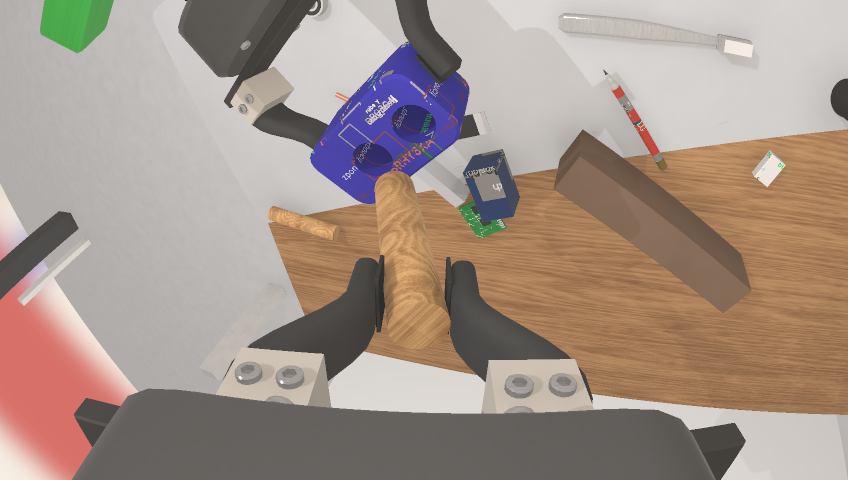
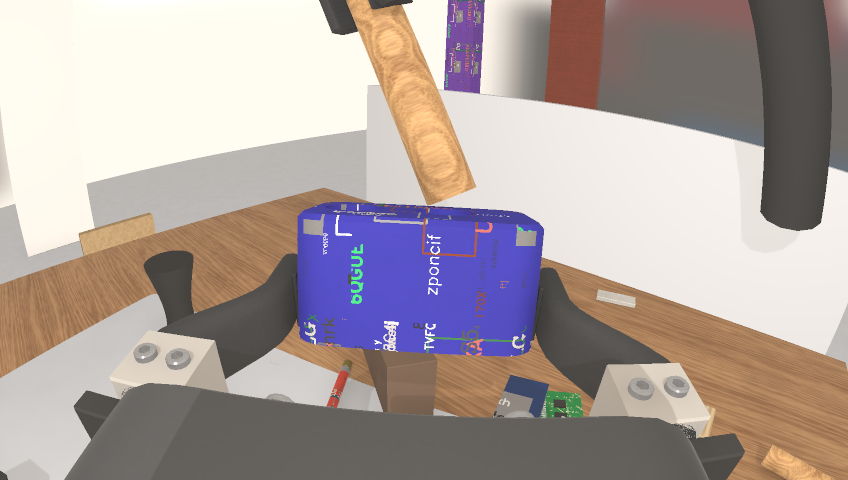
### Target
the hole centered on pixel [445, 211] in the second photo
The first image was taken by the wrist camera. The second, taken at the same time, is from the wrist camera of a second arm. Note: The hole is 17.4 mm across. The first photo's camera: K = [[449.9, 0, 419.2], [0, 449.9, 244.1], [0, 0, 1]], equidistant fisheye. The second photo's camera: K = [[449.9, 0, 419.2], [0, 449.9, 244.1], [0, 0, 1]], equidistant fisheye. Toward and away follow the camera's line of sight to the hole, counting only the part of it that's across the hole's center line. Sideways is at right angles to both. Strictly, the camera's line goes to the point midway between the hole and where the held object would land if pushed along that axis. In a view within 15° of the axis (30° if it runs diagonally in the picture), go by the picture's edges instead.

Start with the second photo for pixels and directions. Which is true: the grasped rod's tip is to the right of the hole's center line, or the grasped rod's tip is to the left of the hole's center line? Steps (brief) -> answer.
Leading end at (451, 196), hole at (445, 211)
Gap along the axis ≈ 3.5 mm
Pushed straight in, it lands at (451, 207)
Its miss has a component of 5.5 px right
Scale that way ≈ 3.31 px/mm
Offset = 5.5 / 3.31 = 1.7 mm
So: Right
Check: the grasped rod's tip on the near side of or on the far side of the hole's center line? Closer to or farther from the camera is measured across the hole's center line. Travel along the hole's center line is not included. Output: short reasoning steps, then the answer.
The second photo: leading end at (451, 196), hole at (445, 211)
The first photo: leading end at (394, 189), hole at (372, 160)
Let g be the gap along the axis, d the offset away from the second photo's camera, and s the offset to the right in the second photo
s ≈ 1.7 mm
In the second photo it looks 5.0 mm out along the axis: 0.99 g + 0.1 d = 5.0
In the first photo it looks 13.3 mm across the axis (right is positive): 0.94 d - 0.35 s = 13.3
Solving: g = 3.6 mm, d = 14.8 mm
So: Far side
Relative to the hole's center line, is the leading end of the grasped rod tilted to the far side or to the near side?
Near side
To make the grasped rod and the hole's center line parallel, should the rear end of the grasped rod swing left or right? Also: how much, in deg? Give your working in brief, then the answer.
Leading end at (451, 196)
50 mm back along its center line: (395, 54)
If it were straight, that would be at (459, 41)
The difference has a component of 63.8 px left
At about 3.12 px/mm, that's 63.8 / 3.12 = 20.4 mm
Its rear end leans asin(20.4 / 50) = 24° that way, so its leading end points right
So: Right, 24 degrees
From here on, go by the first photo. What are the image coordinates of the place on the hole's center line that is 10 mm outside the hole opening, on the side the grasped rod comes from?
(365, 175)
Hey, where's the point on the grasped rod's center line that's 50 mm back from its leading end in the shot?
(406, 254)
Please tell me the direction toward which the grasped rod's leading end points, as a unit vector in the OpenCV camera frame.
[-0.12, -0.53, 0.84]
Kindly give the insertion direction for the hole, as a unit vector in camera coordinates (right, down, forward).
[0.20, -0.73, 0.66]
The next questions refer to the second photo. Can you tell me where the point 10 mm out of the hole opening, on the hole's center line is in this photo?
(447, 176)
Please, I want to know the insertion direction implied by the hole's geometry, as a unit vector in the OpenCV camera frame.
[-0.05, 0.98, 0.18]
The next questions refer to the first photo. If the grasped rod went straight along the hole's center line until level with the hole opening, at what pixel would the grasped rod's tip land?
(396, 183)
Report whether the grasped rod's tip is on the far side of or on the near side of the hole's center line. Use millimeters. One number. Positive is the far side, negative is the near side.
+7.4
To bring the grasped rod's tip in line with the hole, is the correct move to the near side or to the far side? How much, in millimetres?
Near side, 7.4 mm
